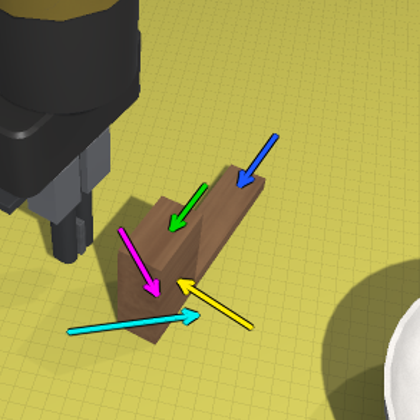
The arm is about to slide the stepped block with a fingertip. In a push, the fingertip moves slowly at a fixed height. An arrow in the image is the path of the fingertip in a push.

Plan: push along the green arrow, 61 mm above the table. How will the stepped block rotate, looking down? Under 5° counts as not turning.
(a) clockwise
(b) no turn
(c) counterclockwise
b
